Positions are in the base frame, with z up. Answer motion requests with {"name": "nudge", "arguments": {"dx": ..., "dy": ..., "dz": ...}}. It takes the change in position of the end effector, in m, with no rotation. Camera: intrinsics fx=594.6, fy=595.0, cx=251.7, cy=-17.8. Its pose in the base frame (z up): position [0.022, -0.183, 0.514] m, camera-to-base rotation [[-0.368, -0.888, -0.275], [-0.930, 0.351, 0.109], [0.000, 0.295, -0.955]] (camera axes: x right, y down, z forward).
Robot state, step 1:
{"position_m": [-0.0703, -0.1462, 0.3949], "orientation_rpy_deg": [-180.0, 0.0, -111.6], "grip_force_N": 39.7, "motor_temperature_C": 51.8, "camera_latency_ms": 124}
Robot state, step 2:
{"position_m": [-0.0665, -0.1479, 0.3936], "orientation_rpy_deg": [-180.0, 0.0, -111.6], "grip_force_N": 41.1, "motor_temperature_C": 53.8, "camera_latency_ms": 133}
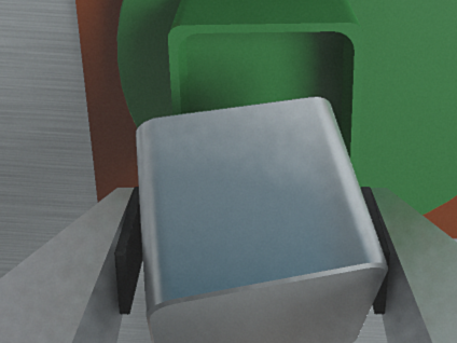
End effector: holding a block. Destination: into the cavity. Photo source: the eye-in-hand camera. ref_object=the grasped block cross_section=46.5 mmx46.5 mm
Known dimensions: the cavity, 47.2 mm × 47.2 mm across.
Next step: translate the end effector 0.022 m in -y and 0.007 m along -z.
{"name": "nudge", "arguments": {"dx": 0.0000, "dy": -0.0220, "dz": -0.0070}}
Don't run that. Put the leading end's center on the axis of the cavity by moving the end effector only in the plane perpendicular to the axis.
{"name": "nudge", "arguments": {"dx": 0.0024, "dy": -0.0103, "dz": 0.0000}}
